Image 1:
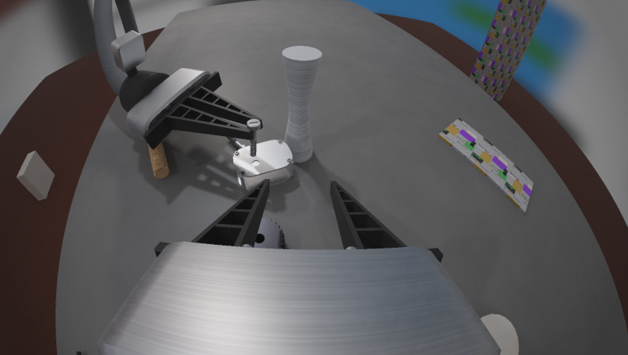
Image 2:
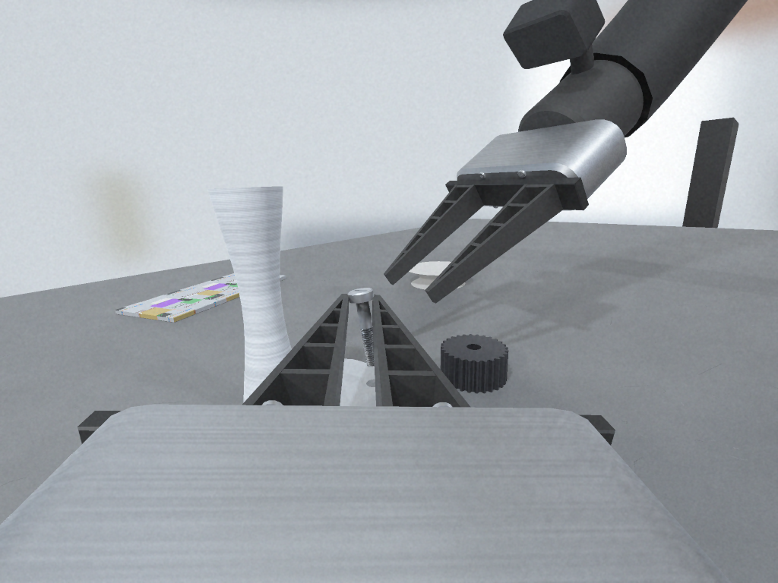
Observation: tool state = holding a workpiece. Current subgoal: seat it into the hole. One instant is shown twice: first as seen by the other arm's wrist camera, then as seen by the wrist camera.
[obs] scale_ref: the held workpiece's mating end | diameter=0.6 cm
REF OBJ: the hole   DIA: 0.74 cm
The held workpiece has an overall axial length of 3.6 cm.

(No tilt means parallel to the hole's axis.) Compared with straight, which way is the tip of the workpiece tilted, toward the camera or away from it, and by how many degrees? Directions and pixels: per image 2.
Toward the camera, 4°

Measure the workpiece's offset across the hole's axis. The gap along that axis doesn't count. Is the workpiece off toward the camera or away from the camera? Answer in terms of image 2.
toward the camera

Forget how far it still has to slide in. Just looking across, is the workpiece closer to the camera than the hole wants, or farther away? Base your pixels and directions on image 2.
closer

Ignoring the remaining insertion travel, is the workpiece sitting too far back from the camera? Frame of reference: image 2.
No.

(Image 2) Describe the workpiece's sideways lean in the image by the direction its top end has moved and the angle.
Left, 7°

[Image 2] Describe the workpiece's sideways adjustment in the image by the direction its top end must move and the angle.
Right, 7°
